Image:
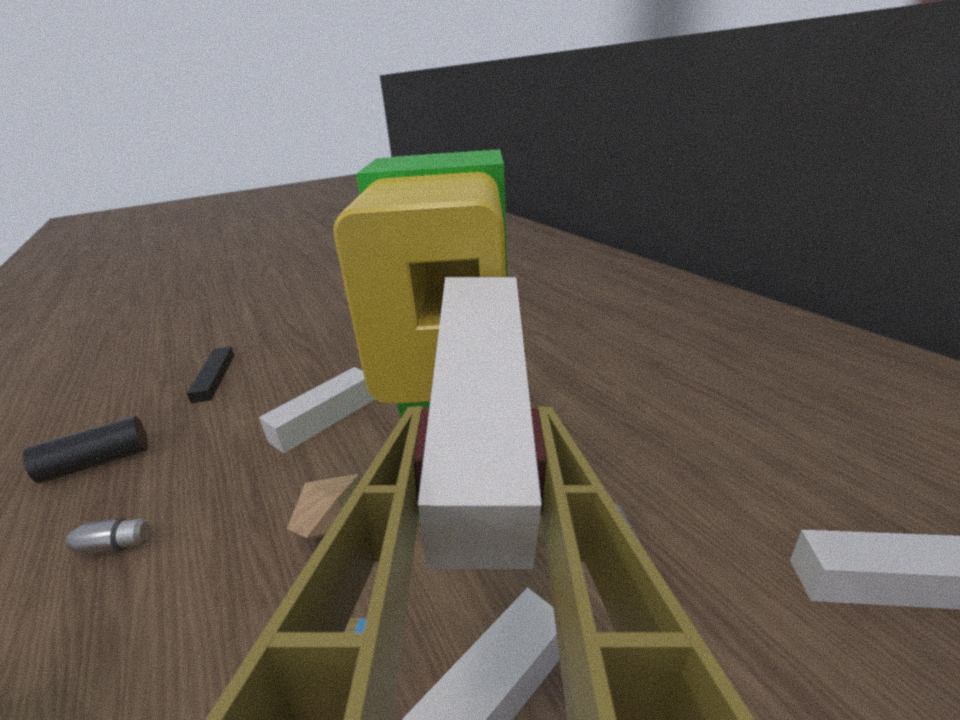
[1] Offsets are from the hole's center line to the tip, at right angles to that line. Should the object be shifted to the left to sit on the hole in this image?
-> Yes
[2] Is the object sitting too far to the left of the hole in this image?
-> No
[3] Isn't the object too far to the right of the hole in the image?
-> Yes
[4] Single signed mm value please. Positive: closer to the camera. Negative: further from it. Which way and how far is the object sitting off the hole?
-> -2.8
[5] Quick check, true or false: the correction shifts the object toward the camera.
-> True
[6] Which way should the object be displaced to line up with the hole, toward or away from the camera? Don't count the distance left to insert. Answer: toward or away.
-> toward
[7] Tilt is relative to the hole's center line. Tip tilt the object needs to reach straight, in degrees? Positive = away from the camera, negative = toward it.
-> +9°
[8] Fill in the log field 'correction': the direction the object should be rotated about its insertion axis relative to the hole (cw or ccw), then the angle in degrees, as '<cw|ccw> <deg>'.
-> ccw 4
